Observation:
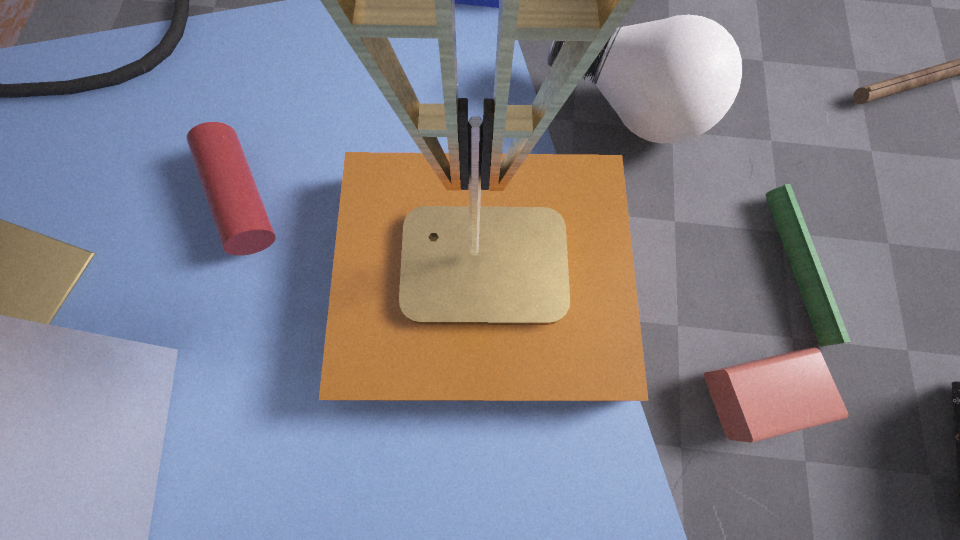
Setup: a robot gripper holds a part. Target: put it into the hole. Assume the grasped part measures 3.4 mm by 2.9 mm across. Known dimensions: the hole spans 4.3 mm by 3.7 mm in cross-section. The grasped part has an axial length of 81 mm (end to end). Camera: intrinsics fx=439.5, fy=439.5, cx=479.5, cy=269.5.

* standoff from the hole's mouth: 4.9 mm
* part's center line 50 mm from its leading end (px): [474, 191]
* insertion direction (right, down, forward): [-0.02, 0.30, 0.95]
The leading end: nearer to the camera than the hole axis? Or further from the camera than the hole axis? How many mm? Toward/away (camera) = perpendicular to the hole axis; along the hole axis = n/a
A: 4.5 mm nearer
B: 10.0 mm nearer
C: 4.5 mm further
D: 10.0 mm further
B
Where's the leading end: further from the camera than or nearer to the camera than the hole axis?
nearer
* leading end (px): [474, 252]
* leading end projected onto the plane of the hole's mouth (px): [474, 256]
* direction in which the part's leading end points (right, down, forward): [-0.02, 0.30, 0.95]
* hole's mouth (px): [433, 237]
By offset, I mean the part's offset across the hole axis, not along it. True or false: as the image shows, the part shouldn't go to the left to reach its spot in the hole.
False
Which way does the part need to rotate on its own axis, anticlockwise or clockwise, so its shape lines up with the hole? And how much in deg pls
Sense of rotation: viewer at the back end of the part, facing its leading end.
Can't tell exactly from this view: somewhere between 24° clockwise and 7° anticlockwise. I'd look again from closer, or from another side.
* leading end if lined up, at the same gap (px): [432, 232]
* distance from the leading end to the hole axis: 18.1 mm
